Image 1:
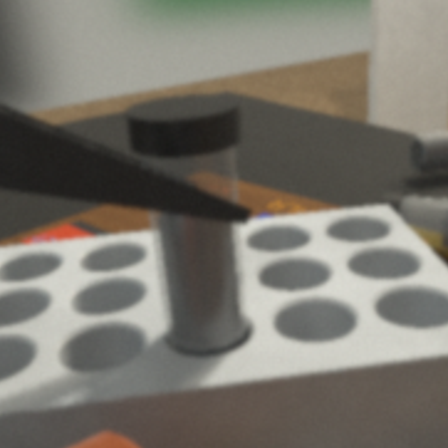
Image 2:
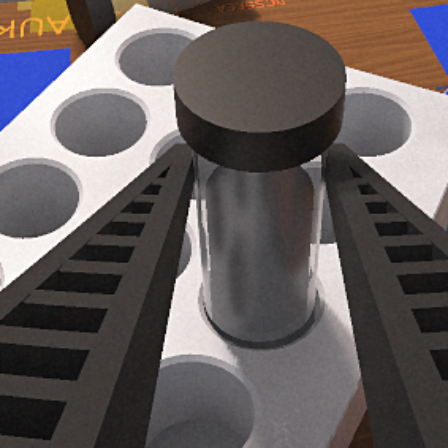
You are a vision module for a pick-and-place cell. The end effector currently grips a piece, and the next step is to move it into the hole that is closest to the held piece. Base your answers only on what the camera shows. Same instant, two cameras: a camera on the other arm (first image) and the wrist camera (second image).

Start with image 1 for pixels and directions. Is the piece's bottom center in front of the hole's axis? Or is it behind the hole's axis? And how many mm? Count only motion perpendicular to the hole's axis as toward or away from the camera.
0.3 mm behind
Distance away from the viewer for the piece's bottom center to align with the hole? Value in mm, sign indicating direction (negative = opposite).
-0.3
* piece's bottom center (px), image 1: [207, 330]
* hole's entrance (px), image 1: [209, 331]
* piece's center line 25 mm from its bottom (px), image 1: [199, 255]
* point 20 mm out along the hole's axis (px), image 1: [202, 272]
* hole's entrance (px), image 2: [261, 298]
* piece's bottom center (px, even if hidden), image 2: [259, 298]
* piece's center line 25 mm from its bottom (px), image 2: [259, 229]
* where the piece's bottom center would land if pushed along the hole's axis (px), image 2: [259, 299]
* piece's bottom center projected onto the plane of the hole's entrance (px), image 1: [207, 331]
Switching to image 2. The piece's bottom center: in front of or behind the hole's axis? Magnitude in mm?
0.3 mm in front
